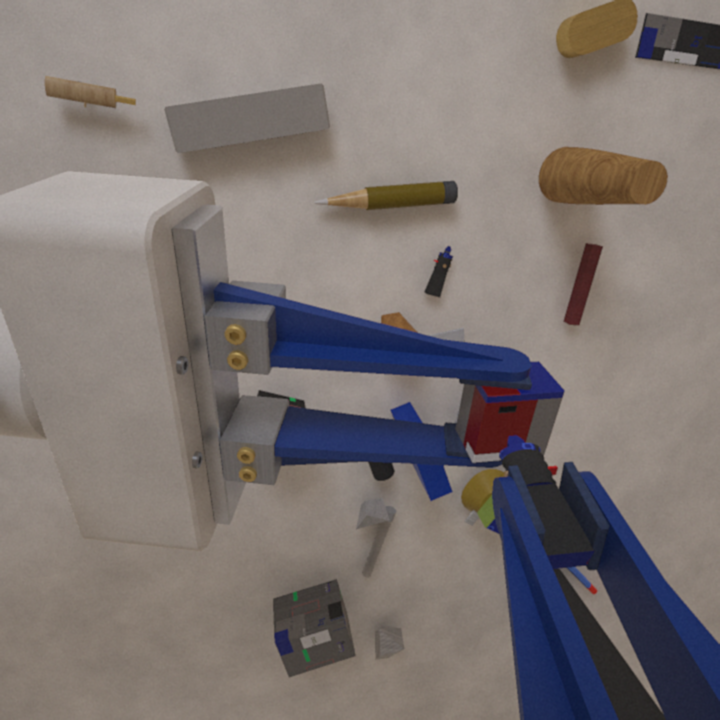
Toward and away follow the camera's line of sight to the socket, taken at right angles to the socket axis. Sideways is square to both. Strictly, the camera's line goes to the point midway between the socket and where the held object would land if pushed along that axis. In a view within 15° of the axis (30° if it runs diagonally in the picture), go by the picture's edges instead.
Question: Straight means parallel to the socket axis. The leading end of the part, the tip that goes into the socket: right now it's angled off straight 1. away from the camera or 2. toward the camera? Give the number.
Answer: 2
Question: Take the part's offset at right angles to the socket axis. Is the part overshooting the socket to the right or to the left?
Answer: left
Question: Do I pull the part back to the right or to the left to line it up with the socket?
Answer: right
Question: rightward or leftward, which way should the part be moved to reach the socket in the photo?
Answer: rightward
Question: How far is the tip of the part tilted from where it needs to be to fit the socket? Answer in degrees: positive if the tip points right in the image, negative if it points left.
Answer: +7.6°
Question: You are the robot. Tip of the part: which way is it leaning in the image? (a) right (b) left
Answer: a
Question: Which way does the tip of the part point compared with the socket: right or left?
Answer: Right
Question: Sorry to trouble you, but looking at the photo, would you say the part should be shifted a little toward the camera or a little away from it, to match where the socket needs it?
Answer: toward
